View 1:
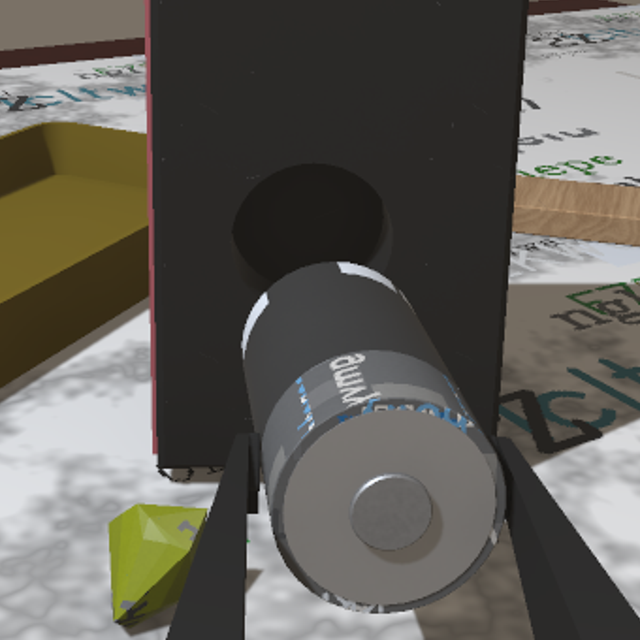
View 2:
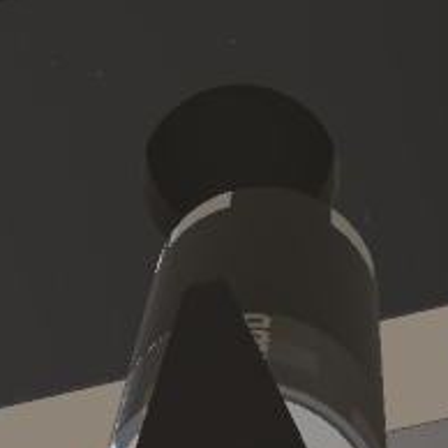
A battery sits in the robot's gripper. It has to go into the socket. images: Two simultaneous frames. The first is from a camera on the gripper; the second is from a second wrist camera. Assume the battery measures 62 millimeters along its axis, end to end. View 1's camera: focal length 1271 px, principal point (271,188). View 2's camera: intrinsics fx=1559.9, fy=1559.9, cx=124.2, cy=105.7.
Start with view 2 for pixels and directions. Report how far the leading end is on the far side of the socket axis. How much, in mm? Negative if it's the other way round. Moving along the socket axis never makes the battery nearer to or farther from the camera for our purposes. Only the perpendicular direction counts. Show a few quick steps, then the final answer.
View 2: leading end at (265,289), socket at (240,178)
View 1: leading end at (330,346), socket at (312,240)
Let g be the gap along the axis, d the offset away from view 2's camera, and s the offset to the right in view 2
s ≈ 3.5 mm
In view 2 it looks 16.6 mm out along the axis: 0.37 g + 0.93 d - 0.02 s = 16.6
In view 1 it looks 19.7 mm out along the axis: 0.35 g - 0.41 d + 0.84 s = 19.7
Solving: g = 47.0 mm, d = -0.8 mm
Answer: -0.8
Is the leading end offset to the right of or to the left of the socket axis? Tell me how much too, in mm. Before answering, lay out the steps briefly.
Leading end at (265,289), socket at (240,178)
Gap along the axis ≈ 47.1 mm
Pushed straight in, it lands at (259,173)
Its miss has a component of 19.8 px right
Scale that way ≈ 5.63 px/mm
Offset = 19.8 / 5.63 = 3.5 mm
Answer: right, 3.5 mm
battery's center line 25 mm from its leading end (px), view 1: (351,402)
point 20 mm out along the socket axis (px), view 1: (319,274)
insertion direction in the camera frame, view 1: [-0.04, -0.30, 0.95]
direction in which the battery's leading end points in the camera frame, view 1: [-0.09, -0.25, 0.96]
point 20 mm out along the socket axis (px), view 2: (240,223)
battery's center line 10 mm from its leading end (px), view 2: (262,317)
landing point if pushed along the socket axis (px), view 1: (312,256)
